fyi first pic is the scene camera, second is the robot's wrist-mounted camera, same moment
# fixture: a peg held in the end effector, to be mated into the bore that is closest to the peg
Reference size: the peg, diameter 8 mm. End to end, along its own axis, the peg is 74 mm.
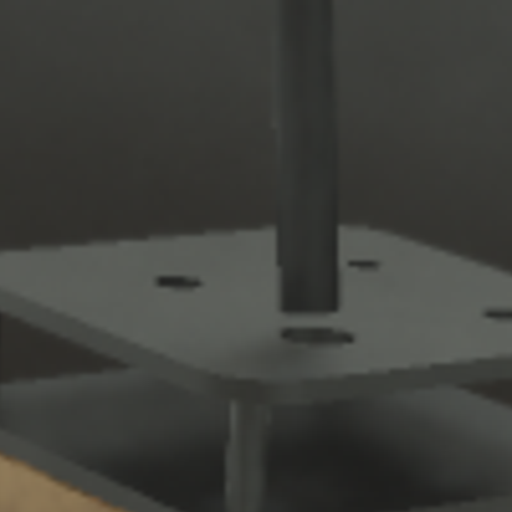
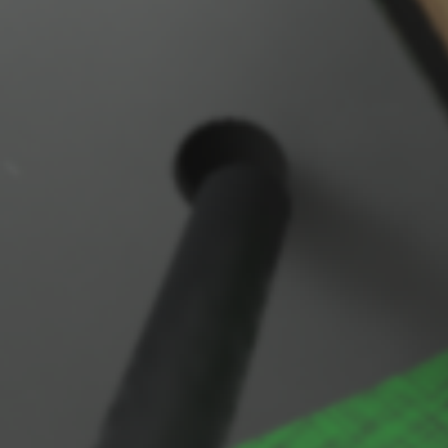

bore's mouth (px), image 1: [317, 336]
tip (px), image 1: [309, 308]
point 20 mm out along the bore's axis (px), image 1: [327, 187]
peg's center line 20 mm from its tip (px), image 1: [306, 158]
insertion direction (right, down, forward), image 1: [-0.08, 0.98, 0.20]
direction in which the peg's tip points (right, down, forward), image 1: [0.01, 0.98, 0.20]
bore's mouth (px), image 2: [230, 171]
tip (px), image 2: [244, 206]
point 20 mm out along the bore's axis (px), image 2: [188, 270]
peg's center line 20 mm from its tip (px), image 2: [201, 332]
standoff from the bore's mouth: 4 mm
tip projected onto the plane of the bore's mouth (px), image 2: [250, 188]
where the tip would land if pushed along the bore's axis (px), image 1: [307, 338]
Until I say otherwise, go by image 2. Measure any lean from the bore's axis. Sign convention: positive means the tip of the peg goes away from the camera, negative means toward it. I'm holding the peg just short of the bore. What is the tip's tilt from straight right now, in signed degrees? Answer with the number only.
-4.5
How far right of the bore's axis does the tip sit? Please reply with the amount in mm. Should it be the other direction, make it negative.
2
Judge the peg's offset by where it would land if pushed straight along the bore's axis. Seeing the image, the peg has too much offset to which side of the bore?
The right
